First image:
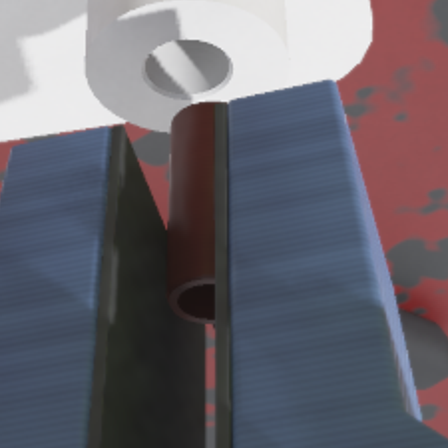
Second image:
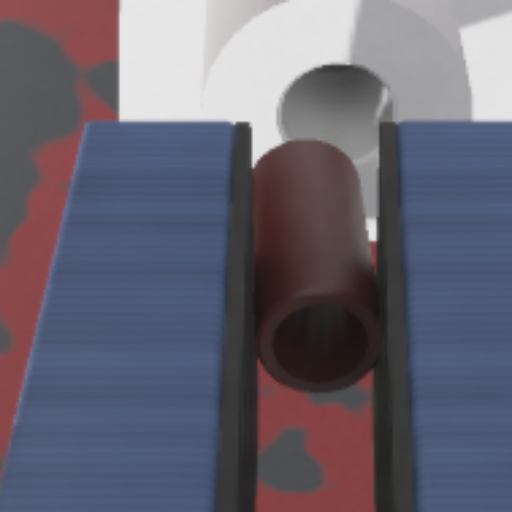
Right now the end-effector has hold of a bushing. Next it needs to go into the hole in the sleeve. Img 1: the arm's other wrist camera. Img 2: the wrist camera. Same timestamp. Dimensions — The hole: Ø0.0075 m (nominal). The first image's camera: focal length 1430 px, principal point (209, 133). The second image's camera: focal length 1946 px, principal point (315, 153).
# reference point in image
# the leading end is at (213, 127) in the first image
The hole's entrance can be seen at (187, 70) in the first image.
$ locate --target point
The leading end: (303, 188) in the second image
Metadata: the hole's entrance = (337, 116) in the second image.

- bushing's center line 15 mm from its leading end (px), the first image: (212, 279)
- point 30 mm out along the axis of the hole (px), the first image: (193, 371)
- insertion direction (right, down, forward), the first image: [-0.03, -0.79, 0.62]
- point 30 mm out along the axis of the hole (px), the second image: (357, 385)
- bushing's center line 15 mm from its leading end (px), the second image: (318, 323)
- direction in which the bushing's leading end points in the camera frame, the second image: [-0.06, -0.49, 0.87]
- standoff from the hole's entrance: 7.8 mm
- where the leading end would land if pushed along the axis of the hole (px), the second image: (301, 129)
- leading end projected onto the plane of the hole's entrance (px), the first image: (210, 58)
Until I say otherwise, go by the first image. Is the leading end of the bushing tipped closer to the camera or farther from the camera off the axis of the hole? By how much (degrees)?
closer, 1°
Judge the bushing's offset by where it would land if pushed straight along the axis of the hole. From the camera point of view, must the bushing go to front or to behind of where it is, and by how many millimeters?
To behind, 1.5 mm
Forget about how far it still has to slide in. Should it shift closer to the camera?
No
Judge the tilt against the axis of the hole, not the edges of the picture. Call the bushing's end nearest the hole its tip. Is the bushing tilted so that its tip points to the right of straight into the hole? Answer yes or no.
yes
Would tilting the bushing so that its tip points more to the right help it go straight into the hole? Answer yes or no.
no
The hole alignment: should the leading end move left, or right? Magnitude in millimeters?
left, 2.1 mm
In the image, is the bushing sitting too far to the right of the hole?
Yes
